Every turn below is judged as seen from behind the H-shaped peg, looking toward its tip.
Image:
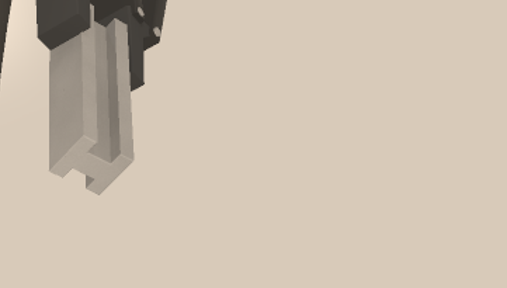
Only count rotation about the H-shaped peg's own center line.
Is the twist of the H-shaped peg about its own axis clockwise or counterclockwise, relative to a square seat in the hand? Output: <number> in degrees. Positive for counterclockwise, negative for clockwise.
-19
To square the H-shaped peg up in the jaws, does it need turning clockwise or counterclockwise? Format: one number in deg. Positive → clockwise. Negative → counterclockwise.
-19
